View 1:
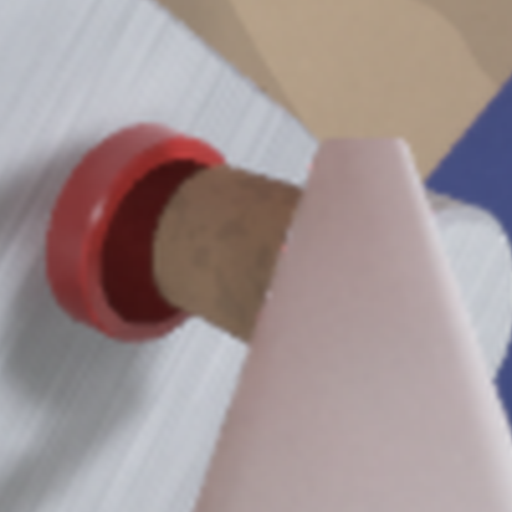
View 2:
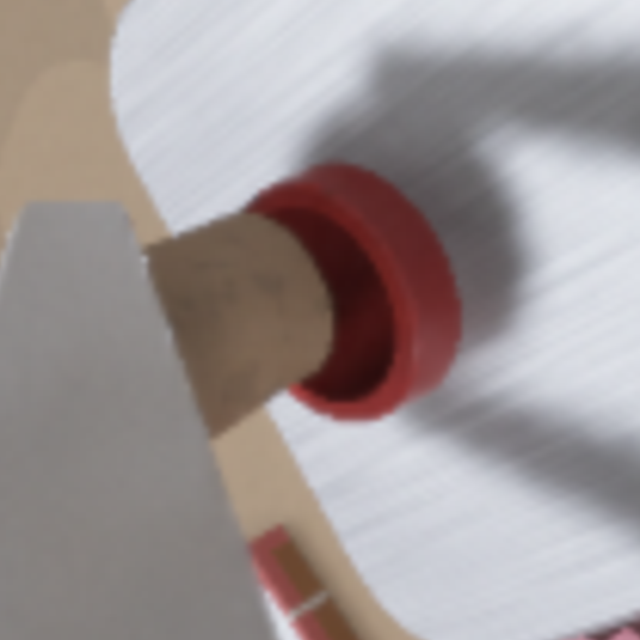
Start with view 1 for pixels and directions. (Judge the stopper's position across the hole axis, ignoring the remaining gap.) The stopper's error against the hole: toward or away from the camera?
Away

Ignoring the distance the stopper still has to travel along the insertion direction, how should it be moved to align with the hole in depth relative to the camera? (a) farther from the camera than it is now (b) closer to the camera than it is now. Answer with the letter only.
b

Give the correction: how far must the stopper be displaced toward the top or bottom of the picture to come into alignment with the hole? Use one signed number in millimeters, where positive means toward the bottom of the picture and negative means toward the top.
+2.0 mm

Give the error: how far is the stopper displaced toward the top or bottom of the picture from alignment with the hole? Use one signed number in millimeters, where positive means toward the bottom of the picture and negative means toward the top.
-2.0 mm

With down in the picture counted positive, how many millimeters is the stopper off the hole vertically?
-2.0 mm
